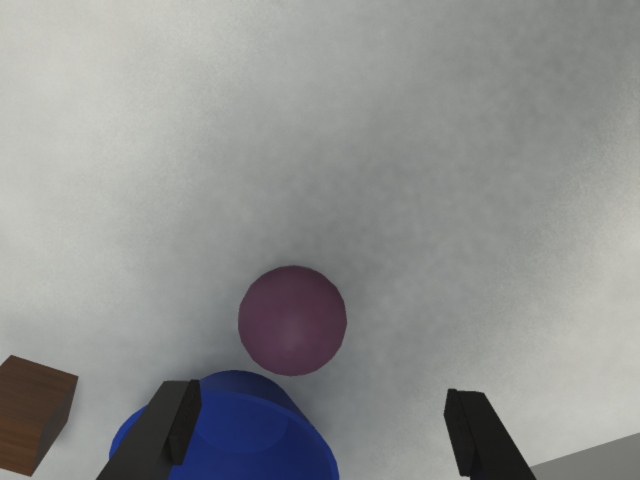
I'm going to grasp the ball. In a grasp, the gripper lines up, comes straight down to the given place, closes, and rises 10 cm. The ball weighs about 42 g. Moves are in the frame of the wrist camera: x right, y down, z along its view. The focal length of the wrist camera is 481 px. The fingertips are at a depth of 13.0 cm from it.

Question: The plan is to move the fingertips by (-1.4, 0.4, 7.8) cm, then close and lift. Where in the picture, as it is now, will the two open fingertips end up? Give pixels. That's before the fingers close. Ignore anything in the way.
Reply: (213, 345) and (366, 350)

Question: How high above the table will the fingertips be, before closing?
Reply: 4.7 cm

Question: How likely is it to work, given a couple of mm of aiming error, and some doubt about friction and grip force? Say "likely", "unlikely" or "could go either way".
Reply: unlikely
